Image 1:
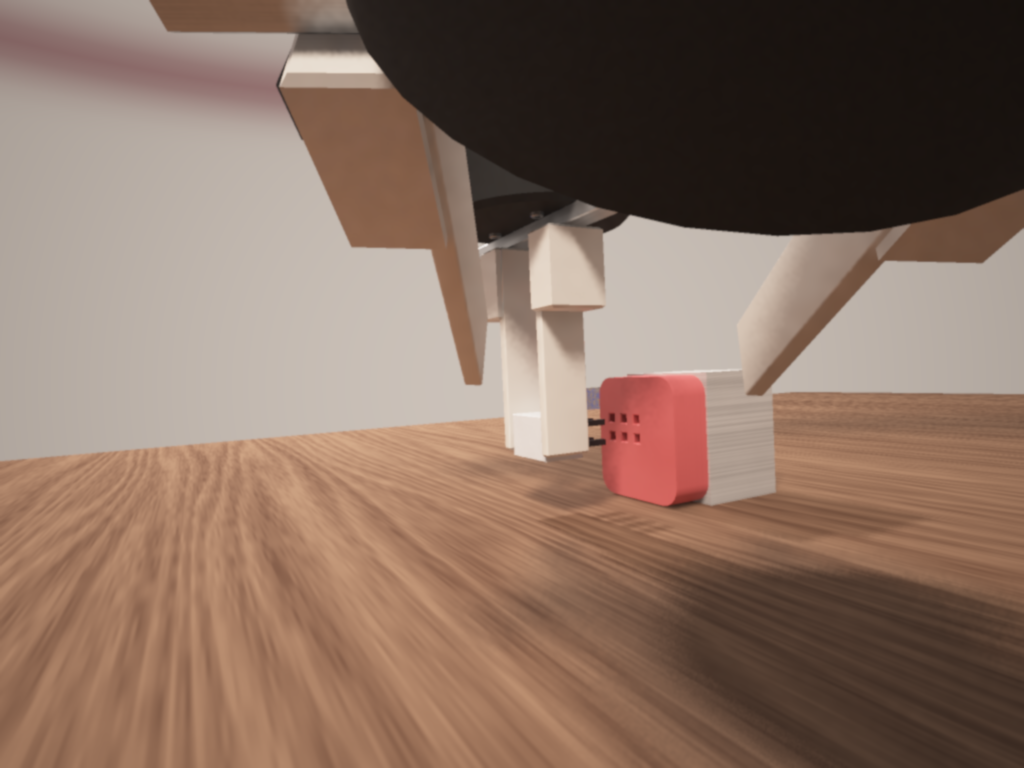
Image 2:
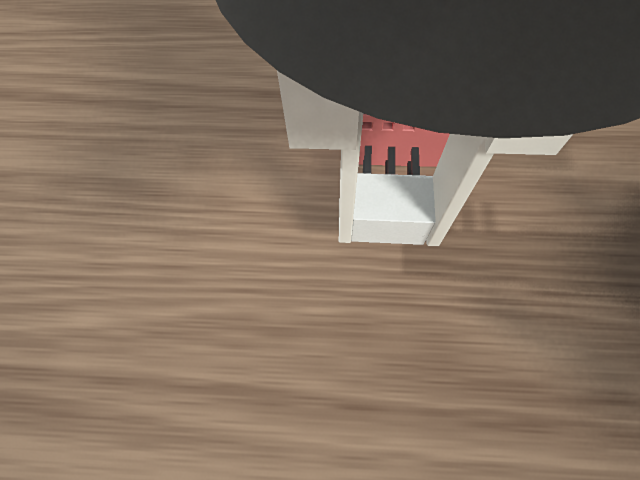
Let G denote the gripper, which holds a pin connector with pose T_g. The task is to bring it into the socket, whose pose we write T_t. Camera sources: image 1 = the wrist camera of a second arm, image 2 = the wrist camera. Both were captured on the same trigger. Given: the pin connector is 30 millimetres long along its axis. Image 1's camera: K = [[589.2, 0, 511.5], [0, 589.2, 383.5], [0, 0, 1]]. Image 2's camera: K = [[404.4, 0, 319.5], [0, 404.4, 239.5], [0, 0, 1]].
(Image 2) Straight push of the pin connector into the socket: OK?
Yes. It's lined up and straight, so push it straight in.
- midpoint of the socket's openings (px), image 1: (623, 427)
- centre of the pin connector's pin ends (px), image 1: (592, 430)
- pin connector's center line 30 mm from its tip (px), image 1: (529, 437)
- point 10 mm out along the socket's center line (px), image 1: (604, 430)
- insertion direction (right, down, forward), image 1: [0.88, -0.05, 0.47]
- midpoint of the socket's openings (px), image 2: (389, 119)
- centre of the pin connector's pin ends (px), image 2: (389, 155)
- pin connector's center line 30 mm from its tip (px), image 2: (390, 231)
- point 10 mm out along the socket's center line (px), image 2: (389, 141)
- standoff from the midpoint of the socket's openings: 16.5 mm
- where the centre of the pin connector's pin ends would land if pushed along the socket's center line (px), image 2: (389, 118)
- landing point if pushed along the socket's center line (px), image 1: (623, 427)
